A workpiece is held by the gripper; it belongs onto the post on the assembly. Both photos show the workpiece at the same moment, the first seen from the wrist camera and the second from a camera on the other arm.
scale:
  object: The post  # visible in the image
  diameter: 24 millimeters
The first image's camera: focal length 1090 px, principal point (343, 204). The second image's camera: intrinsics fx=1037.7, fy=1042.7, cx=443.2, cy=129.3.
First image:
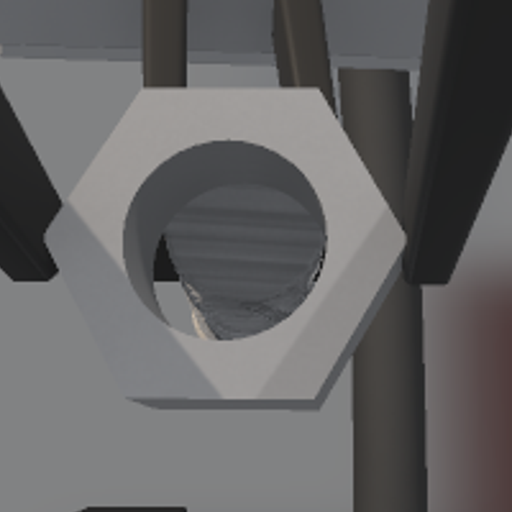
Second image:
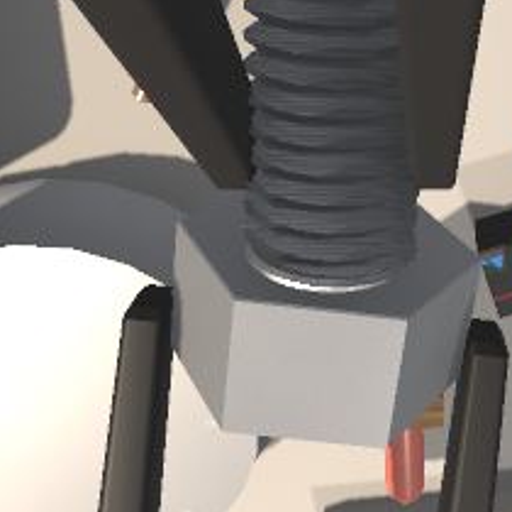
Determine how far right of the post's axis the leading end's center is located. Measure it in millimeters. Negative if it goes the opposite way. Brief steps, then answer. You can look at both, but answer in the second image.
Leading end at (331, 239), post at (330, 252)
Gap along the axis ≈ 1.9 mm
Pushed straight on, it lands at (332, 227)
Its miss has a component of 1.4 px right
Scale that way ≈ 7.14 px/mm
Offset = 1.4 / 7.14 = 0.2 mm
So: +0.2
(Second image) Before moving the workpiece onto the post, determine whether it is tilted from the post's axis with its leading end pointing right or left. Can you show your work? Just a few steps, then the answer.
Leading end at (331, 239)
20 mm back along its center line: (316, 356)
If it were straight, that would be at (327, 357)
The difference has a component of 10.7 px left
At about 6.63 px/mm, that's 10.7 / 6.63 = 1.6 mm
Its rear end leans asin(1.6 / 20) = 5° that way, so its leading end points right
So: Right
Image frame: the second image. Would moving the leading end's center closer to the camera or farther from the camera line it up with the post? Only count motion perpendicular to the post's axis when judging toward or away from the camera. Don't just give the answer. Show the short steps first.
The second image: leading end at (331, 239), post at (330, 252)
The first image: leading end at (241, 269), post at (245, 220)
Let g be the gap along the axis, d the offset away from the second image's camera, and s the offset to the right in the second image
s ≈ 0.2 mm
In the second image it looks -1.9 mm out along the axis: 0.88 g - 0.47 d = -1.9
In the first image it looks -6.7 mm out along the axis: 0.23 g - 0.96 d - 0.16 s = -6.7
Solving: g = 1.8 mm, d = 7.4 mm
So: Closer
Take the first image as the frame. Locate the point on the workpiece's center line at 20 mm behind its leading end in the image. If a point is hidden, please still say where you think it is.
(225, 238)
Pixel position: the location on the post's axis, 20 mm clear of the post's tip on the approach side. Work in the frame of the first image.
(242, 184)
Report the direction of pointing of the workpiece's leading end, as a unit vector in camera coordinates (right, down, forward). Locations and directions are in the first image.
[0.01, 0.24, 0.97]
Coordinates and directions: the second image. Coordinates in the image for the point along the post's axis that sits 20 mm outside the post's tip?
(325, 375)
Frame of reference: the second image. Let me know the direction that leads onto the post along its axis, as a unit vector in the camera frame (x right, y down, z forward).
[0.07, -0.93, -0.36]
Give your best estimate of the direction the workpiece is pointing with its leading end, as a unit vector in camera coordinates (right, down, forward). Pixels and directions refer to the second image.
[0.15, -0.92, -0.35]
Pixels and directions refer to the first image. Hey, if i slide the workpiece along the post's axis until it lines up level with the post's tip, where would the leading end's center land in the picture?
(242, 272)
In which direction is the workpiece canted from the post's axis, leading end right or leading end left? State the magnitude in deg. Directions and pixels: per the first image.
Right, 5 degrees
